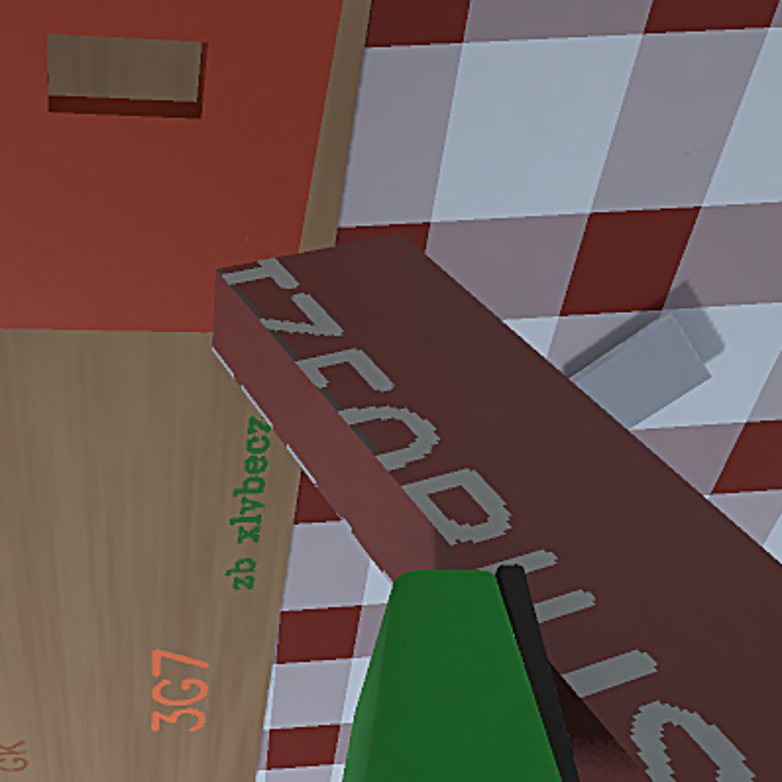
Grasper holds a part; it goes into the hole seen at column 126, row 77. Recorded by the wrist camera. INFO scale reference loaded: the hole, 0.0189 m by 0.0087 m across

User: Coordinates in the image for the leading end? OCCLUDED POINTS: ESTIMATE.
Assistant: (301, 287)
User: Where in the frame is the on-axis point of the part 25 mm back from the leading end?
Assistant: (453, 448)
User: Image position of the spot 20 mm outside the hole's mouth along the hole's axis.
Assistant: (137, 146)
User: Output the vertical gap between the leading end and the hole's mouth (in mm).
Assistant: 47.0
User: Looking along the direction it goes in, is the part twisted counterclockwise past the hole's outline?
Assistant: Yes.
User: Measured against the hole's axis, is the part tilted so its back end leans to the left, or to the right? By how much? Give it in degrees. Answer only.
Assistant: 16 deg right
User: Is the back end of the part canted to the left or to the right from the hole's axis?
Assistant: right
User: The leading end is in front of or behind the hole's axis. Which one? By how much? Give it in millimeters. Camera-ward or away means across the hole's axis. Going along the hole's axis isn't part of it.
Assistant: 5.5 mm behind
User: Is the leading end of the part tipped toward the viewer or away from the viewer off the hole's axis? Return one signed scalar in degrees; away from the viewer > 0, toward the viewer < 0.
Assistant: -5
